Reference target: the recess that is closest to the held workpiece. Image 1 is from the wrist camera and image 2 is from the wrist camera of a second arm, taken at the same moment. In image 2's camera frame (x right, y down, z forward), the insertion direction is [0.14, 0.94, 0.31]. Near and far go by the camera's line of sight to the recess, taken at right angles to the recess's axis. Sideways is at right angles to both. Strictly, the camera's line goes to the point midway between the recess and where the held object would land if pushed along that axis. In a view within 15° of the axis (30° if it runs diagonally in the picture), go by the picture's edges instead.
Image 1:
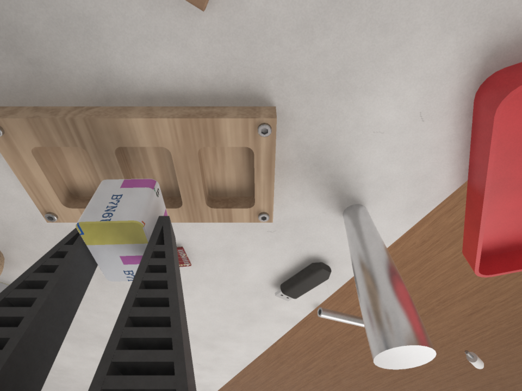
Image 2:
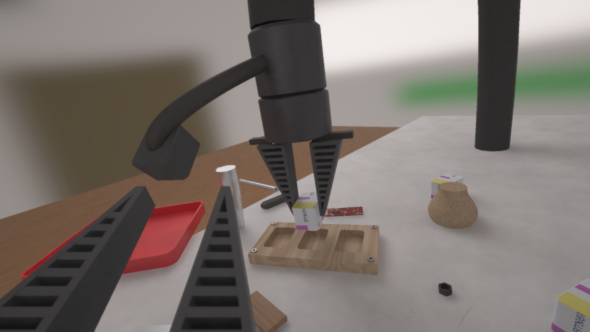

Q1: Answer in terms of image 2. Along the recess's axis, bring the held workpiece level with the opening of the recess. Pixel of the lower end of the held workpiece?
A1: (314, 237)
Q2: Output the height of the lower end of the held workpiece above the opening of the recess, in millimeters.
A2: 20.9 mm
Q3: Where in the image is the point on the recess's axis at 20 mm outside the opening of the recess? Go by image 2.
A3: (311, 222)
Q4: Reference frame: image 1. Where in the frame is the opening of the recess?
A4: (151, 180)
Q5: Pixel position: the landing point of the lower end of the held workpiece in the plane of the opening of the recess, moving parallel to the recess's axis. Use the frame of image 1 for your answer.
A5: (151, 183)
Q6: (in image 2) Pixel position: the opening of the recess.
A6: (313, 238)
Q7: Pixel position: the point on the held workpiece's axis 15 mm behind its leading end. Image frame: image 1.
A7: (130, 233)
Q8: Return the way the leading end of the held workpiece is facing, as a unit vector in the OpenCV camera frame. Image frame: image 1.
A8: [-0.04, -0.65, 0.76]
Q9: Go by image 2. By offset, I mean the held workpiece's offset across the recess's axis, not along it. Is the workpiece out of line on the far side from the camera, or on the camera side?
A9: On the far side from the camera, 2.0 mm.
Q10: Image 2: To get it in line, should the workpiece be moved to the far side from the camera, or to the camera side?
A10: To the camera side, 2.0 mm.
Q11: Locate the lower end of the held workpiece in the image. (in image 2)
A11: (311, 221)
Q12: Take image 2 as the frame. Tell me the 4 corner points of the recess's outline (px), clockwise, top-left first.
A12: (306, 228), (329, 229), (321, 250), (296, 248)
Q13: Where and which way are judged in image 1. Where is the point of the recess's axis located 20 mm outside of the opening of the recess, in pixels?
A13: (139, 206)
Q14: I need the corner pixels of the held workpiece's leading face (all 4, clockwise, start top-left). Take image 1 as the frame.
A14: (100, 179), (156, 178), (173, 236), (125, 237)
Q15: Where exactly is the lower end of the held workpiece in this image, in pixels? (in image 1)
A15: (140, 210)
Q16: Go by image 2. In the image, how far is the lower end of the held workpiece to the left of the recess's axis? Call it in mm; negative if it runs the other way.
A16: -0.7
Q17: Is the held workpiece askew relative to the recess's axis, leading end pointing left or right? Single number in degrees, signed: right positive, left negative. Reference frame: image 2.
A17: 2
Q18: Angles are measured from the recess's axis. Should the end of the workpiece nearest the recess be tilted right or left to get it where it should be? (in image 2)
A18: left
